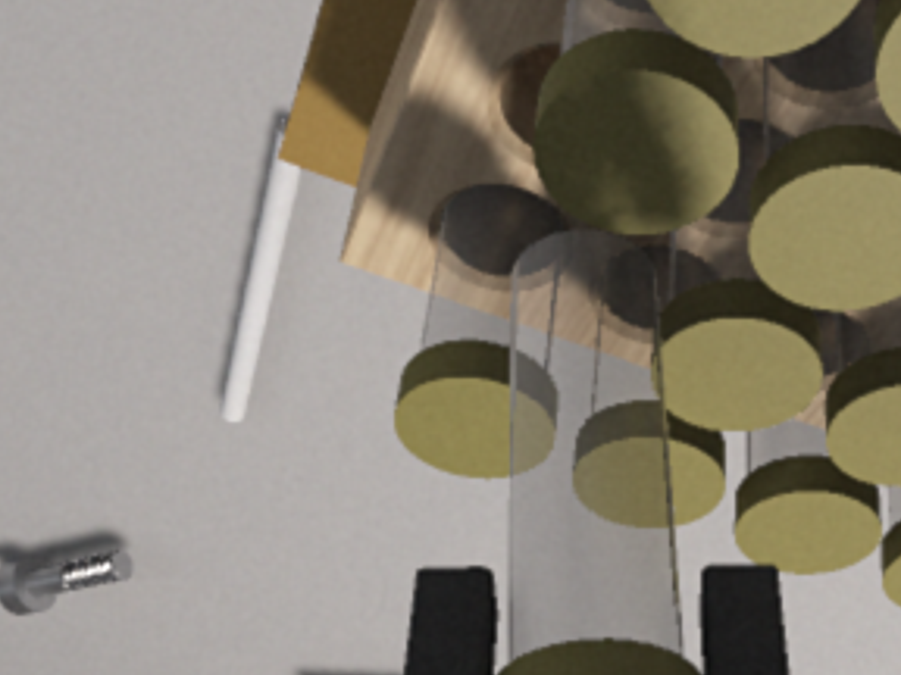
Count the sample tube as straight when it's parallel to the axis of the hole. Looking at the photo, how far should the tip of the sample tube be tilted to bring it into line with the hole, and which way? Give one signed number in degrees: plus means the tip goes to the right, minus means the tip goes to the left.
5°
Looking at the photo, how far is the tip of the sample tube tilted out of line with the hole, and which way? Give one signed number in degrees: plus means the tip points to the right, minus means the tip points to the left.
-5°
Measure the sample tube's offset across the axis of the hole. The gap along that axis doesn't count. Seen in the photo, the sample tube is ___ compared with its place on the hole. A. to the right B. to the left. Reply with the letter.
A
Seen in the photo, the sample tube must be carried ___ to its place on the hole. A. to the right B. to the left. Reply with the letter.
B
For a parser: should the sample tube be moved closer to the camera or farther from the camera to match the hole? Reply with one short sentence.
It should be moved closer to the camera.
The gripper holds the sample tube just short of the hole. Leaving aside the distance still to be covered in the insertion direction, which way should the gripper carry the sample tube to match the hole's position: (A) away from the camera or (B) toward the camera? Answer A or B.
B
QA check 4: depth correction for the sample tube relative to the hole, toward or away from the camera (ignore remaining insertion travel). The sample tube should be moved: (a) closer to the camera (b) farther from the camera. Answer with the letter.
a
